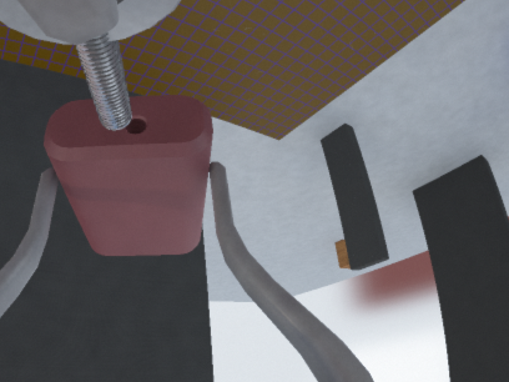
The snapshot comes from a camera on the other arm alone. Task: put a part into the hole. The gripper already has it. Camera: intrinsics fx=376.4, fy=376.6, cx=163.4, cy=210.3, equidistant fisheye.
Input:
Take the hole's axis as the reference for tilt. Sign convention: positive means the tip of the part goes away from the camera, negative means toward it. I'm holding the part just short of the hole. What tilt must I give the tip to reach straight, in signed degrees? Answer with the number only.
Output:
-11
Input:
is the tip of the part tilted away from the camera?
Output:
yes
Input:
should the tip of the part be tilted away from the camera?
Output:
no
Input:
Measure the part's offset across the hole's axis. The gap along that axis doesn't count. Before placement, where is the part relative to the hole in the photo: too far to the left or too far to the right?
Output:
It's too far to the left.
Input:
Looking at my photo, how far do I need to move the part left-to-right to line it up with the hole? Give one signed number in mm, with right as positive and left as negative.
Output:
+2.8 mm
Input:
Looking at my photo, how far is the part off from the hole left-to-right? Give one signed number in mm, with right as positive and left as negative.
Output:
-2.8 mm
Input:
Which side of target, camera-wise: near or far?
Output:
Near.
